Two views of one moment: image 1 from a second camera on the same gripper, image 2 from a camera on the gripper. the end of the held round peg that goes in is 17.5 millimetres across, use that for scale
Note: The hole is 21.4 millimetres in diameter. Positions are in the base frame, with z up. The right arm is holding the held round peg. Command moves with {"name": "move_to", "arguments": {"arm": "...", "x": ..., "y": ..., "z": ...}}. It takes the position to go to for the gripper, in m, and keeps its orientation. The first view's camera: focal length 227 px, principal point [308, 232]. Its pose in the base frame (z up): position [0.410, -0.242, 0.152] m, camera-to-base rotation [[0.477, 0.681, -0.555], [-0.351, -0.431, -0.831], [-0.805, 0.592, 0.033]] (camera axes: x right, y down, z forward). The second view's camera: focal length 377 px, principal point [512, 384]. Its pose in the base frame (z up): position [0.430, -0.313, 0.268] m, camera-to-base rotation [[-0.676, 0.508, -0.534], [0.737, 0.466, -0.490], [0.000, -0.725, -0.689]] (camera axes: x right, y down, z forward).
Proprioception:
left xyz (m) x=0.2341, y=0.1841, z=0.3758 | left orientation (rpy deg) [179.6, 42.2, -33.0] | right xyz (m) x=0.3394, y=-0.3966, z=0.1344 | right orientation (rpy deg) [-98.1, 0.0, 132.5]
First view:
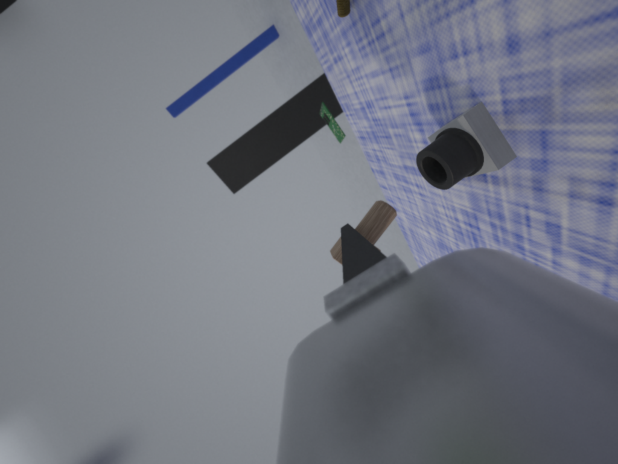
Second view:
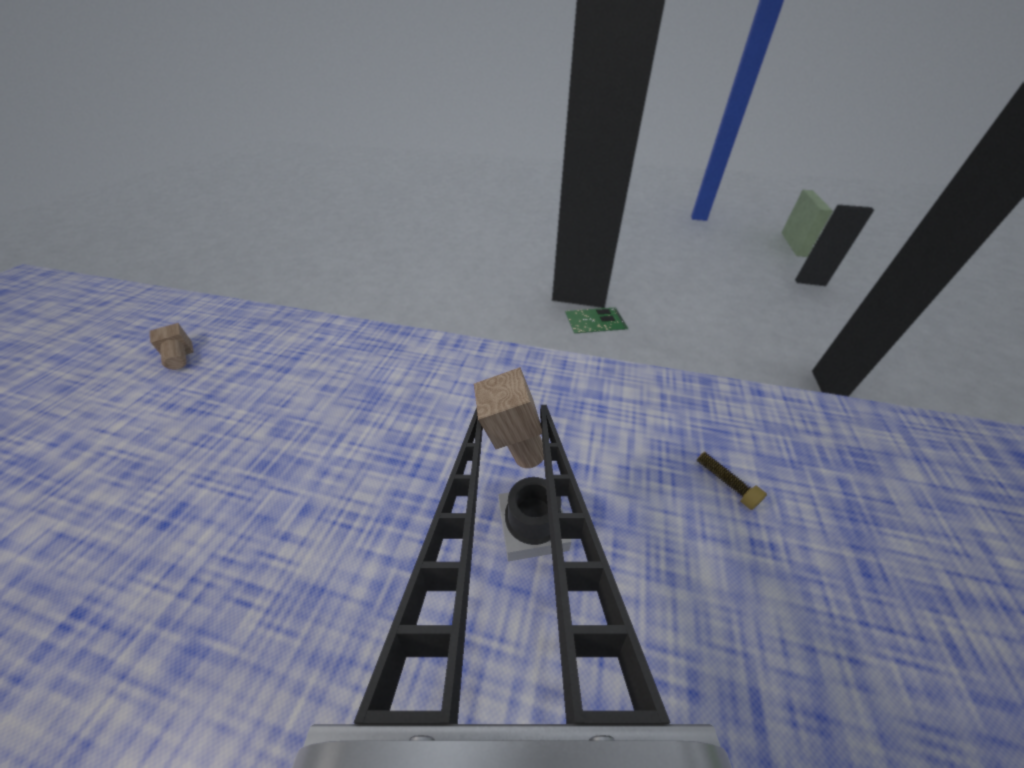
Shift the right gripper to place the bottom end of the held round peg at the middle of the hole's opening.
{"name": "move_to", "arguments": {"arm": "right", "x": 0.3409, "y": -0.3910, "z": 0.0980}}

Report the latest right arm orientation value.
[-98.1, 0.0, 132.5]

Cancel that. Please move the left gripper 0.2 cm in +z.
{"name": "move_to", "arguments": {"arm": "left", "x": 0.2341, "y": 0.1841, "z": 0.3778}}
